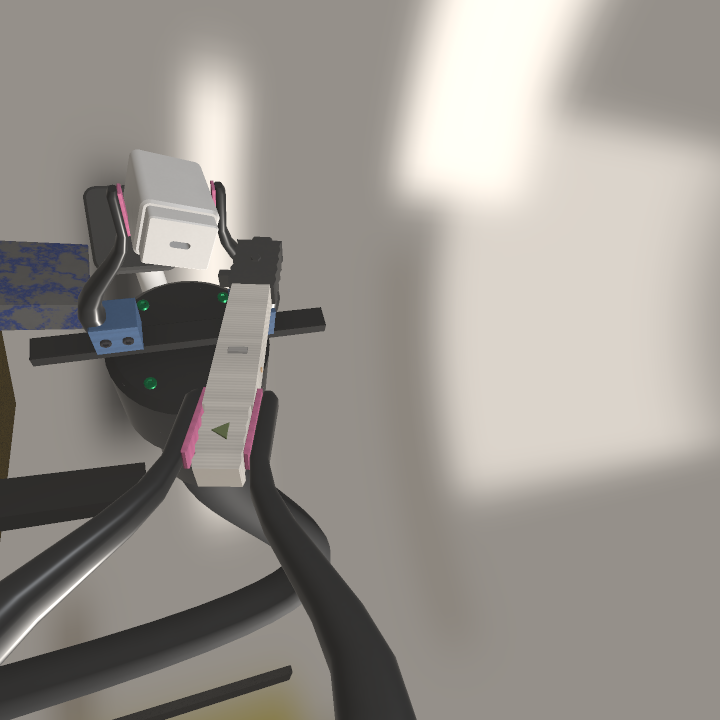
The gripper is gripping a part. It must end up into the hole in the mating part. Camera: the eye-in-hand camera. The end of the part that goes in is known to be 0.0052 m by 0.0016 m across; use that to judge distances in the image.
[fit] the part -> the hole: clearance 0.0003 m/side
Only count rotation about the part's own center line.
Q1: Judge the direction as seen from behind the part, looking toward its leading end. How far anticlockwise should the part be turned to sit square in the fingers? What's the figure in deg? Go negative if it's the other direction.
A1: 0
